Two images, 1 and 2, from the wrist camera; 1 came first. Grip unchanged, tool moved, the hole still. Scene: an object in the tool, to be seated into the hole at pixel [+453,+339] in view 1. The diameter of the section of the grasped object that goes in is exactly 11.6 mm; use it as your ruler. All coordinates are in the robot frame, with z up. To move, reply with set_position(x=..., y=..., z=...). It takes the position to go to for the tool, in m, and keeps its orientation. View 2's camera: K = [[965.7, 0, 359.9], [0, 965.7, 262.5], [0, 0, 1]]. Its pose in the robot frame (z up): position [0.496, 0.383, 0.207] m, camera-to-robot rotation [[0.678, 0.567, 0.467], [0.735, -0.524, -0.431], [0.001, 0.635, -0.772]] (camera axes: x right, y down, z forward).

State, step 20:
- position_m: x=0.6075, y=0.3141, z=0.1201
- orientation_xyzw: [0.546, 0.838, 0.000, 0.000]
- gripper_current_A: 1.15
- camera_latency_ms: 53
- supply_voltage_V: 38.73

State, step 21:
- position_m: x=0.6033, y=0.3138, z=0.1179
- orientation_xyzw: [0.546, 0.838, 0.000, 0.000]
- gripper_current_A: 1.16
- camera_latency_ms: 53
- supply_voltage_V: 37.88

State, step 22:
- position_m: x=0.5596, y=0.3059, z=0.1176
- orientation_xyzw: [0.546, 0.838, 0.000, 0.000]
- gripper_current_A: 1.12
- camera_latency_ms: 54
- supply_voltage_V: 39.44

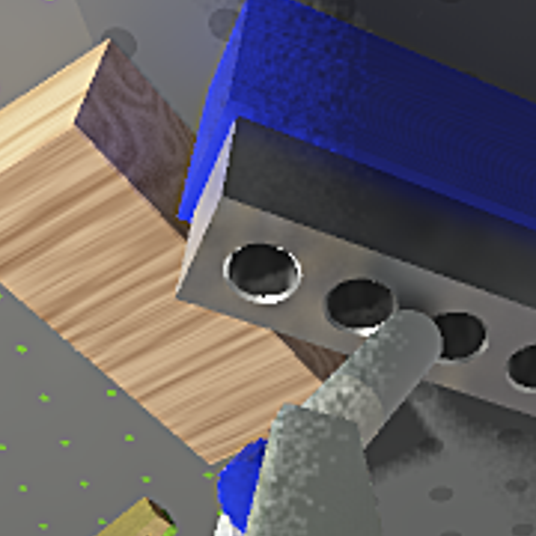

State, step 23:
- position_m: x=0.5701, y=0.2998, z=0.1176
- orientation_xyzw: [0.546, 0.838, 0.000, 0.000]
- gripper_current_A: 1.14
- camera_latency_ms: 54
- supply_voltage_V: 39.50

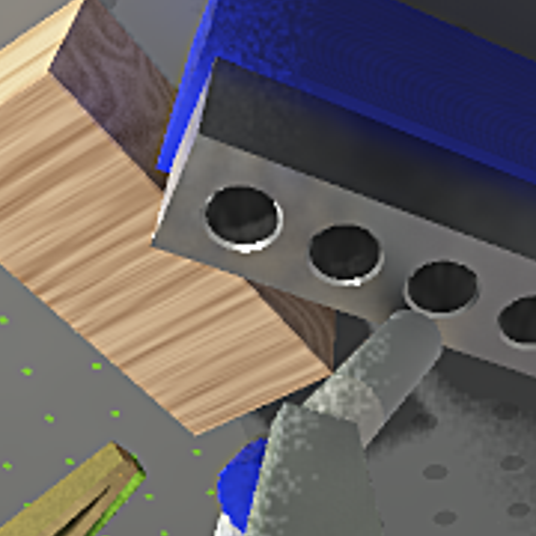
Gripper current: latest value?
1.14 A

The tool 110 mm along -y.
set_position(x=0.5701, y=0.1898, z=0.1176)

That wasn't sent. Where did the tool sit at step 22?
x=0.5596, y=0.3059, z=0.1176
